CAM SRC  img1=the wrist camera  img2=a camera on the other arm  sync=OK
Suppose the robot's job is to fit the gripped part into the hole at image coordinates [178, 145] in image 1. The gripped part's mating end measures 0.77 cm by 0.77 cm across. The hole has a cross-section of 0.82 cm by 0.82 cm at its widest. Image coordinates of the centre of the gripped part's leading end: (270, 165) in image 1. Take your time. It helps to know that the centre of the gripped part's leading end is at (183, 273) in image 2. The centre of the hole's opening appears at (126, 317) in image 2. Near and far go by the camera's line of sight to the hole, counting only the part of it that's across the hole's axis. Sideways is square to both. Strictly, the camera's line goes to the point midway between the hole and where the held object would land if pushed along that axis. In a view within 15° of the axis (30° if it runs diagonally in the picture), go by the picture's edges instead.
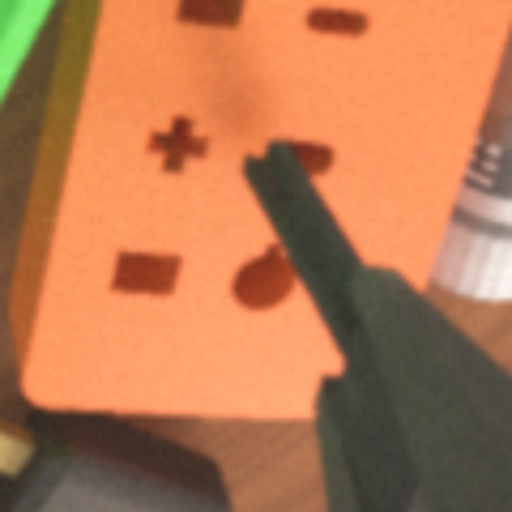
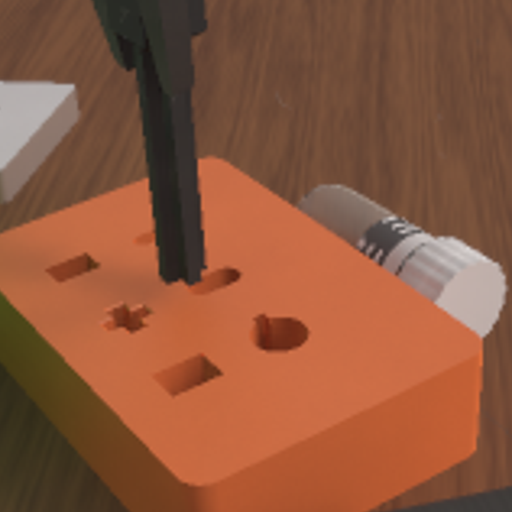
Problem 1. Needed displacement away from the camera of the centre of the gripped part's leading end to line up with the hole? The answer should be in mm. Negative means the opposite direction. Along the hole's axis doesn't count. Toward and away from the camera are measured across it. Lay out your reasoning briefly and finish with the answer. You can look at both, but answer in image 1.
Image 1: tip at (270, 165), hole at (178, 145)
Image 2: tip at (183, 273), hole at (126, 317)
Let g be the gap along the axis, d the offset away from image 1's camera, and s the offset to the right in image 1
s ≈ 9.2 mm
In image 1 it looks 7.8 mm out along the axis: 0.49 g + 0.87 d - 0.05 s = 7.8
In image 2 it looks 5.9 mm out along the axis: 0.82 g - 0.25 d + 0.51 s = 5.9
Solving: g = 3.7 mm, d = 7.4 mm
Answer: -7.4
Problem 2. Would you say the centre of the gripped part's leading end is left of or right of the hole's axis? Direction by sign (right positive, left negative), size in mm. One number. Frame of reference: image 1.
9.2
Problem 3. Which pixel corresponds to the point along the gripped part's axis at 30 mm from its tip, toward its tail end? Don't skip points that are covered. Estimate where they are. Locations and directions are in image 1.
(343, 290)
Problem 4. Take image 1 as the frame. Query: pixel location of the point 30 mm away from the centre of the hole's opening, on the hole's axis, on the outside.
(237, 264)
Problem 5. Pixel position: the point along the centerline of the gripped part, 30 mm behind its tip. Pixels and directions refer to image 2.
(167, 115)
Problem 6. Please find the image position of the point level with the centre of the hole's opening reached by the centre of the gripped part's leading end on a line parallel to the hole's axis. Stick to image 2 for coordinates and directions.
(185, 292)
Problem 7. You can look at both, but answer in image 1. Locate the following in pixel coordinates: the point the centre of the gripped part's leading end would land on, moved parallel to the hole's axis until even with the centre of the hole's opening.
(262, 152)
